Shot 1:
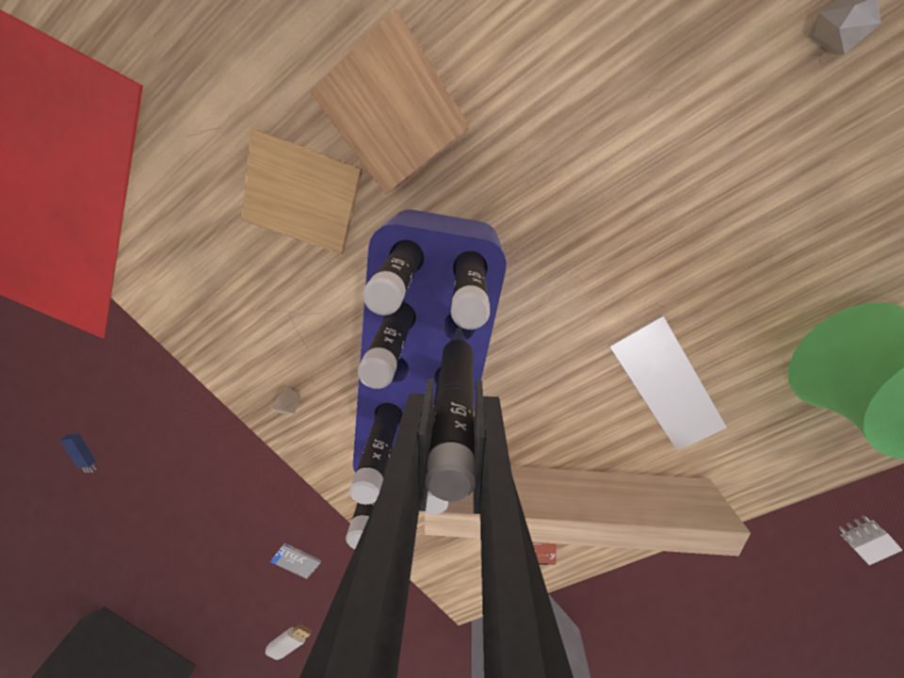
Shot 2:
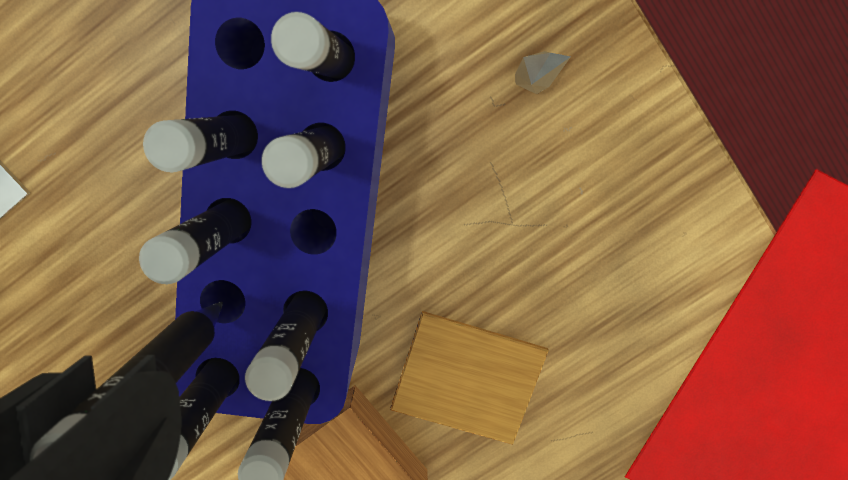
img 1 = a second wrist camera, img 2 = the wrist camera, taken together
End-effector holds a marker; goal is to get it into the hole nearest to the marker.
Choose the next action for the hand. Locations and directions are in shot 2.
It's lined up and straight, so slide it straight in.
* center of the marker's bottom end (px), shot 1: [459, 328]
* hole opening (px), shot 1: [459, 326]
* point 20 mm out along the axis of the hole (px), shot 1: [458, 346]
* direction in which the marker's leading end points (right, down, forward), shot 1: [0.04, -0.42, 0.91]
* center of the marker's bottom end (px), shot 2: [221, 303]
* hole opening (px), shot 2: [222, 301]
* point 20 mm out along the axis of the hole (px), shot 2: [201, 323]
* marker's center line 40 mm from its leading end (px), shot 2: [171, 353]
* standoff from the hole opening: 1.6 mm
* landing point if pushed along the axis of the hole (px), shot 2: [222, 301]
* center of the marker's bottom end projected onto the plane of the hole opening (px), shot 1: [459, 326]
